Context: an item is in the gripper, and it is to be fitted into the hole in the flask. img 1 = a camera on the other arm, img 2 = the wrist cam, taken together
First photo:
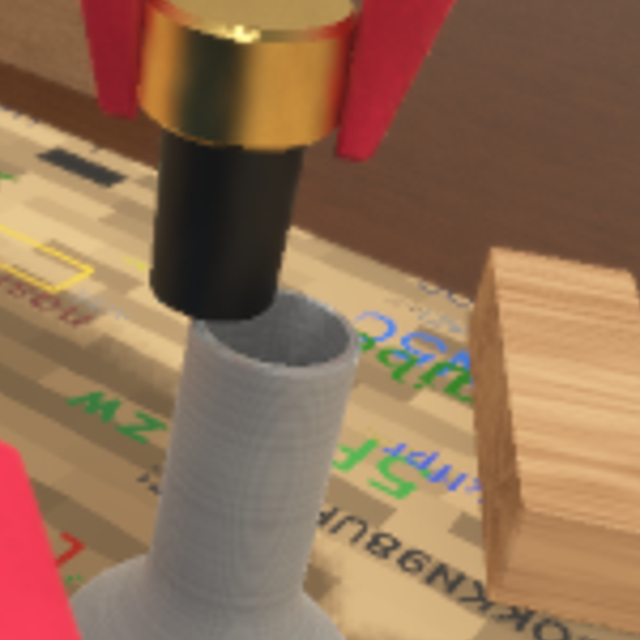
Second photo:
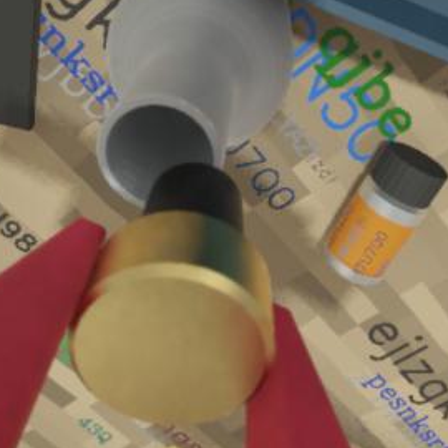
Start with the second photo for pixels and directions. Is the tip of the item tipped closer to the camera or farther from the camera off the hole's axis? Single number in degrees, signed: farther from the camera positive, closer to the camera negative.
2
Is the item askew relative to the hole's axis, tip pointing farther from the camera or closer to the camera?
Farther
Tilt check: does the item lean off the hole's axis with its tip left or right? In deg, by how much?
Left, 2 degrees
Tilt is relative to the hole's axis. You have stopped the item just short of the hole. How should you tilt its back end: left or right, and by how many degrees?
Left, 2°
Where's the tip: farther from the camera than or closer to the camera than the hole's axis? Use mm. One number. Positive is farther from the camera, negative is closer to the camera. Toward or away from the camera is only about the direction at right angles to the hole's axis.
5.9
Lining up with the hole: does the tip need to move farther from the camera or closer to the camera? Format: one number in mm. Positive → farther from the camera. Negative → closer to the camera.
-5.9
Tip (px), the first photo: [212, 287]
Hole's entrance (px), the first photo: [276, 326]
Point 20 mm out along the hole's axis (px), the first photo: [309, 167]
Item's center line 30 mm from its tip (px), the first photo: [246, 49]
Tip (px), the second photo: [195, 205]
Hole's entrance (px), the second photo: [159, 156]
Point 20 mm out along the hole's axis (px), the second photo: [132, 220]
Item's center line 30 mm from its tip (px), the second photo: [176, 321]
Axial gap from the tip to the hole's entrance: 0.5 mm
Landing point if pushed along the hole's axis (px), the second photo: [196, 203]
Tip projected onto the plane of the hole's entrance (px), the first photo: [211, 291]
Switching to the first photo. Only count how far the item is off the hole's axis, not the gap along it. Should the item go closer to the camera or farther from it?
Closer
